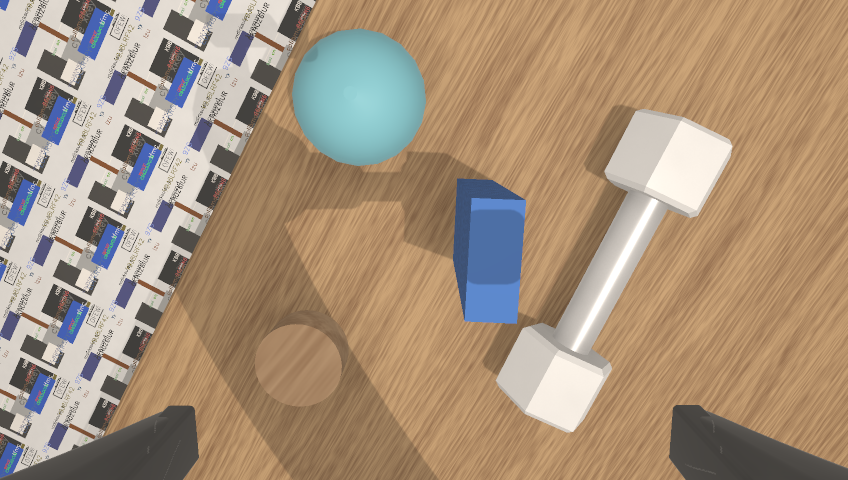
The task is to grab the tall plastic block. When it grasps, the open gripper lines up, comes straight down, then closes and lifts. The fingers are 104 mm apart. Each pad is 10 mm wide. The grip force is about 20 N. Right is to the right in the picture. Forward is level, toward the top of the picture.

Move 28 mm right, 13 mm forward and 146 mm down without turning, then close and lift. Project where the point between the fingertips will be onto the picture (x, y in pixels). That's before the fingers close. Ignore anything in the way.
(489, 247)

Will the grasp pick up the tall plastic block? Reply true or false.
true
